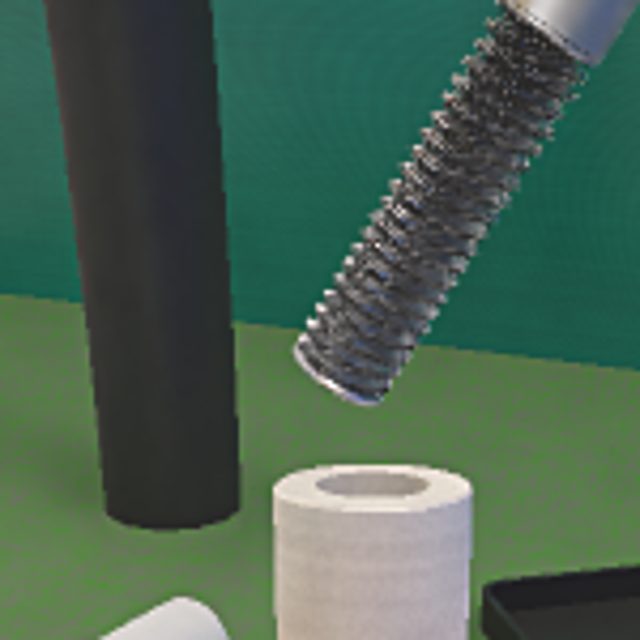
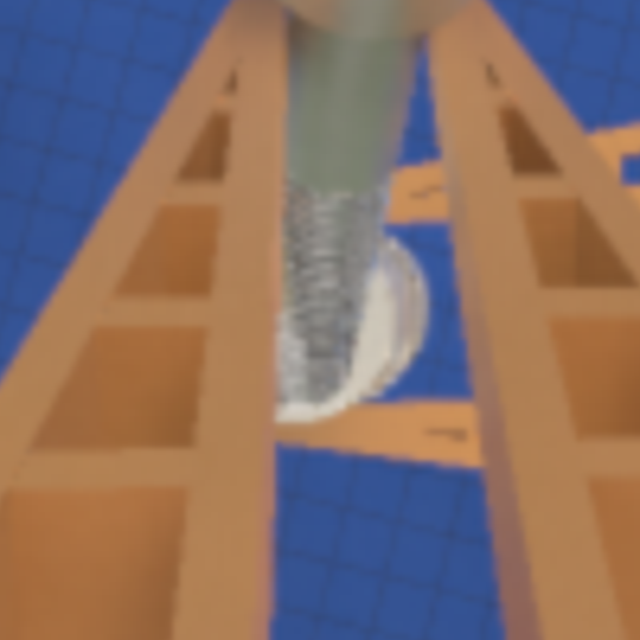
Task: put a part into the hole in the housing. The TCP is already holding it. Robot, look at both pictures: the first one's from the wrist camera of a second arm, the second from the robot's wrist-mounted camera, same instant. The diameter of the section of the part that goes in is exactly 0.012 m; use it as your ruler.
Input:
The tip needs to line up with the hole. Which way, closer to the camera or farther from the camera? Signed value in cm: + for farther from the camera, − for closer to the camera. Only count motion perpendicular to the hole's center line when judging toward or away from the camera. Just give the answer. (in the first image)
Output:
+0.17
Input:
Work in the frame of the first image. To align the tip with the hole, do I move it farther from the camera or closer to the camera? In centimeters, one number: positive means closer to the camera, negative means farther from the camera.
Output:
-0.17
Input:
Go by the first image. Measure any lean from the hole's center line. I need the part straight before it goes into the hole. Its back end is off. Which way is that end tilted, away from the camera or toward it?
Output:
Toward the camera.
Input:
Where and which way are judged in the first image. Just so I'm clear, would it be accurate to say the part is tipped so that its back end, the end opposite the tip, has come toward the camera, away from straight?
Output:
Yes
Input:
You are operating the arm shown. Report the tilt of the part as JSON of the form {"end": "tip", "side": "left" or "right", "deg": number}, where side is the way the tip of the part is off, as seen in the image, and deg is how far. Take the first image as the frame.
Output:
{"end": "tip", "side": "left", "deg": 31}
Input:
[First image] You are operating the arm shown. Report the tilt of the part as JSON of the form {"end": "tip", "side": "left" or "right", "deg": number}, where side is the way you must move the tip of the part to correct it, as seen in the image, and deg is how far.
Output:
{"end": "tip", "side": "right", "deg": 31}
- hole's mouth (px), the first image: (373, 484)
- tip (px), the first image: (336, 376)
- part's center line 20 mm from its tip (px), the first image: (434, 218)
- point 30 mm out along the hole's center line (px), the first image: (374, 209)
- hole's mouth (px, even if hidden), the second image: (293, 320)
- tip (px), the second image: (298, 361)
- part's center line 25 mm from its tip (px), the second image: (320, 237)
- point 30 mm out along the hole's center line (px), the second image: (264, 327)
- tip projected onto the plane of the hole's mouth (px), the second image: (309, 356)
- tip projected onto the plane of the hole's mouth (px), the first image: (336, 487)
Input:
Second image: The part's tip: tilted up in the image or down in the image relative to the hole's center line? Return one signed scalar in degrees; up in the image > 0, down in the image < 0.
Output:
-31
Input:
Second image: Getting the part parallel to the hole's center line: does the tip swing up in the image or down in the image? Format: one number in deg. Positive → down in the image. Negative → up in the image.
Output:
-31
